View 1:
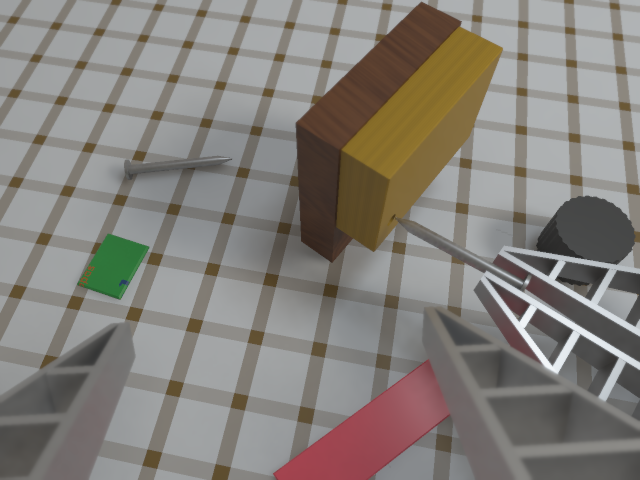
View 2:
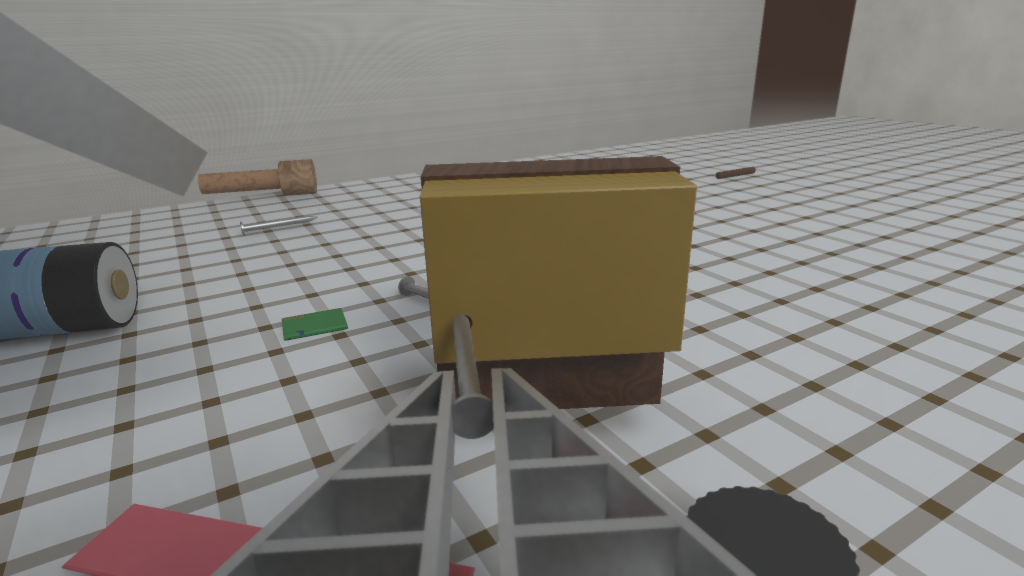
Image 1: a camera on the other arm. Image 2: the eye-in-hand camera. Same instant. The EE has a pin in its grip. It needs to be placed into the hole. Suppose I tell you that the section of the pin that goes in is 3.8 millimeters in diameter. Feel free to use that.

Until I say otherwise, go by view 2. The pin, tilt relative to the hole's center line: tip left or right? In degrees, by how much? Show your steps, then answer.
Tip at [459, 312]
30 mm back along its center line: [468, 378]
If it were straight, that would be at [455, 380]
The difference has a component of 13.0 px right
At about 5.36 px/mm, that's 13.0 / 5.36 = 2.4 mm
Its back end leans asin(2.4 / 30) = 5° that way, so its tip points left
So: 5 degrees left

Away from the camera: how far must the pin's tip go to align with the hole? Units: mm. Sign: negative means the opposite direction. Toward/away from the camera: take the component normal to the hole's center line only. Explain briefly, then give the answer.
View 2: tip at [459, 312], hole at [463, 323]
View 1: tip at [395, 217], hole at [391, 220]
Let g be the gap along the axis, d the offset away from view 2's camera, and s the offset to the right in view 2
s ≈ -1.1 mm
In view 2 it looks -2.5 mm out along the axis: 0.44 g + 0.9 d + 0.01 s = -2.5
In view 1 it looks 0.6 mm out along the axis: 0.98 g + 0.16 d + 0.12 s = 0.6
Solving: g = 1.3 mm, d = -3.4 mm
So: 3.4

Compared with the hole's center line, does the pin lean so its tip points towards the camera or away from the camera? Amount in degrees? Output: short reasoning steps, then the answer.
Tip at [459, 312]
30 mm back along its center line: [468, 378]
If it were straight, that would be at [455, 380]
The difference has a component of 1.6 px towards the camera
At about 4.62 px/mm, that's 1.6 / 4.62 = 0.3 mm
Its back end leans asin(0.3 / 30) = 1° that way, so its tip points away from the camera
So: 1 degree away

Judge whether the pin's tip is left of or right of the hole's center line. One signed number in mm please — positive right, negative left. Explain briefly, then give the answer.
Tip at [459, 312], hole at [463, 323]
Gap along the axis ≈ 1.3 mm
Pushed straight in, it lands at [459, 309]
Its miss has a component of 4.5 px left
Scale that way ≈ 4.23 px/mm
Offset = 4.5 / 4.23 = 1.1 mm
So: -1.1
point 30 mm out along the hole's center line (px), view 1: [474, 273]
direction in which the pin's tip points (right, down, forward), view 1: [-0.83, -0.48, 0.27]
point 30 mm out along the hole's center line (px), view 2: [459, 392]
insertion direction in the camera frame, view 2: [-0.06, -0.38, 0.92]
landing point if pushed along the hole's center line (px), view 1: [391, 215]
